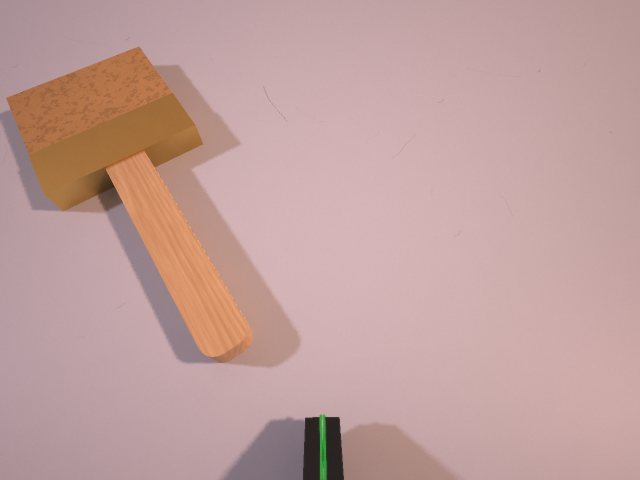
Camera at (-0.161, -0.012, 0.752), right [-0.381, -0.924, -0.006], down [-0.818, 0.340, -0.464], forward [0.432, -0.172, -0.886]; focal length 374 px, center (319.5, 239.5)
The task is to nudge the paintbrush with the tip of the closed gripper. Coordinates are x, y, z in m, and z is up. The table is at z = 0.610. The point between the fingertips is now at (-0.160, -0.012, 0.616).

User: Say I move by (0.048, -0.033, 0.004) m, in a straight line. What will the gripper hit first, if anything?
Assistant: Nothing

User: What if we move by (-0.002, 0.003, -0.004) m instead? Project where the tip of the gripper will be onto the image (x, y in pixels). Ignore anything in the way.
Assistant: (317, 441)

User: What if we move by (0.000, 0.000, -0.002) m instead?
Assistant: (322, 432)
